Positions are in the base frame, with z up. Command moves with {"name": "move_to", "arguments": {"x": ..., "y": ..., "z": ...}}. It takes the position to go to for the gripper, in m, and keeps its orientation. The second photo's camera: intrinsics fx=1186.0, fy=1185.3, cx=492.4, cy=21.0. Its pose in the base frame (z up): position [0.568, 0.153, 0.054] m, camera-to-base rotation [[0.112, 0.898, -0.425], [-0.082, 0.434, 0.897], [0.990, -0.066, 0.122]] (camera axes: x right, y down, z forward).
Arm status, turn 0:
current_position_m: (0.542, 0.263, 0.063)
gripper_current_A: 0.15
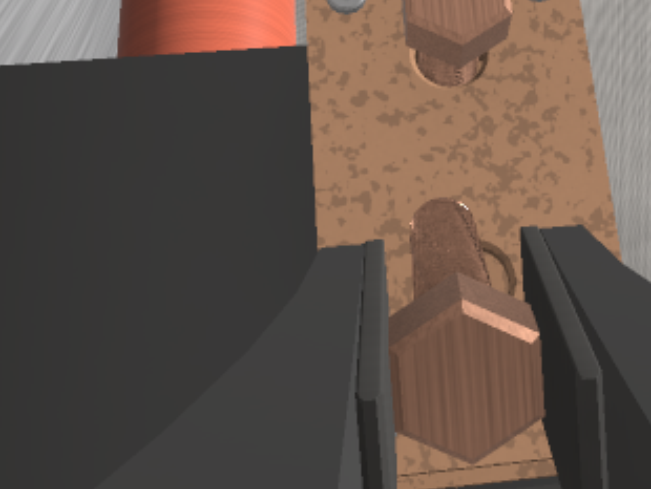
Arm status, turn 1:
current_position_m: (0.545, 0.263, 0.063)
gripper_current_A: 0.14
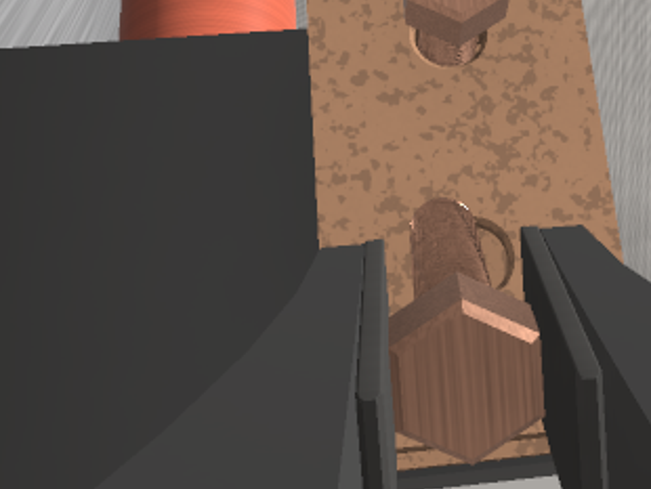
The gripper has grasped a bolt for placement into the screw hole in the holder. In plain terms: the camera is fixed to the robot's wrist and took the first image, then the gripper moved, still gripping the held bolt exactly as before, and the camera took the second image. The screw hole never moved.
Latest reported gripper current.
0.14 A
